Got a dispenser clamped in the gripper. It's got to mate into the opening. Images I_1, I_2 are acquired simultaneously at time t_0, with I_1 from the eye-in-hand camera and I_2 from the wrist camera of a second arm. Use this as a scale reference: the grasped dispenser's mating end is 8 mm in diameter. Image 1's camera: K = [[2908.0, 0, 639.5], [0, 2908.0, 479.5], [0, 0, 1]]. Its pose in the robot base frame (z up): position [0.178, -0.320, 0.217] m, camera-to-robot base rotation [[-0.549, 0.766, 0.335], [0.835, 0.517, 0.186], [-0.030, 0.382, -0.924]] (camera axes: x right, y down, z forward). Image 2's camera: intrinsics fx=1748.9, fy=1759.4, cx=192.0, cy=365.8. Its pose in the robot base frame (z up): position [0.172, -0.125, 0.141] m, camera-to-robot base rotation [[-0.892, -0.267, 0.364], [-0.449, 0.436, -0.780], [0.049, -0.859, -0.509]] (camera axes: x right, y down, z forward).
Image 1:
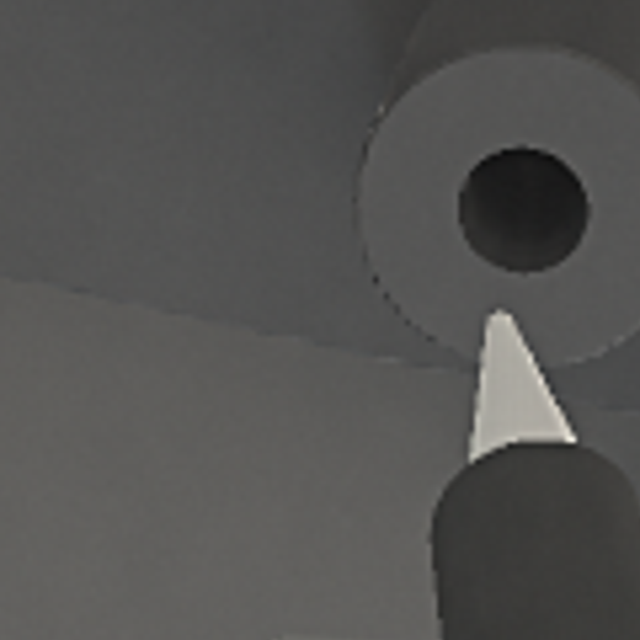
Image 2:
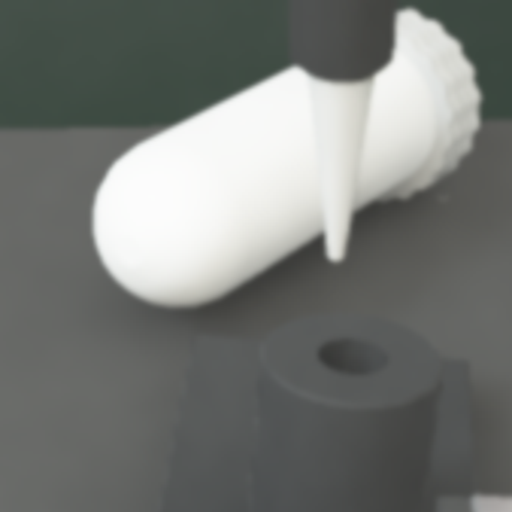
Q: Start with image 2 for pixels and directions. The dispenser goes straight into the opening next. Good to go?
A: No. Tilt the dispenser's back end 3° to the right and 10° further from the camera, pivoting on its tip. Move the dispenser 3.2 mm to the right. Then slide it straight in.

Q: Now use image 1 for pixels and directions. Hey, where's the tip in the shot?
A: (499, 324)

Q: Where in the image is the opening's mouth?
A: (523, 211)

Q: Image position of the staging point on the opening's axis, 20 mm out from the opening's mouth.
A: (500, 311)

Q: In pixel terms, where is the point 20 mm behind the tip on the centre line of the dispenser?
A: (526, 474)

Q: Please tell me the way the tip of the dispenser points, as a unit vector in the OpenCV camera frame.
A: [-0.12, -0.46, 0.88]

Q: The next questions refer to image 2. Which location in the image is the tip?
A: (336, 255)

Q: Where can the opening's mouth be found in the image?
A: (352, 356)

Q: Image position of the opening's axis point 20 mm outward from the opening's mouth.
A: (369, 206)

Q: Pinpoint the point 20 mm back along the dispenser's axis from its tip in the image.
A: (340, 108)

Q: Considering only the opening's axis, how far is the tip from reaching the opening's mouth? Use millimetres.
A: 13.4 mm

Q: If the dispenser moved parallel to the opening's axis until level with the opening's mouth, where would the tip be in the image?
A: (326, 354)

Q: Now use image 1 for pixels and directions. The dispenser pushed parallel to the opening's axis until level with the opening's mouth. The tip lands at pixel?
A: (515, 257)

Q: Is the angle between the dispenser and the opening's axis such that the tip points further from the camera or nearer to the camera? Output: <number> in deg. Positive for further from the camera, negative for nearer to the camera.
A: -3

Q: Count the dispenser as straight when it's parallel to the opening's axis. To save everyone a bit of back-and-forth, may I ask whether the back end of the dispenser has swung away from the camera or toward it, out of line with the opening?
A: Away
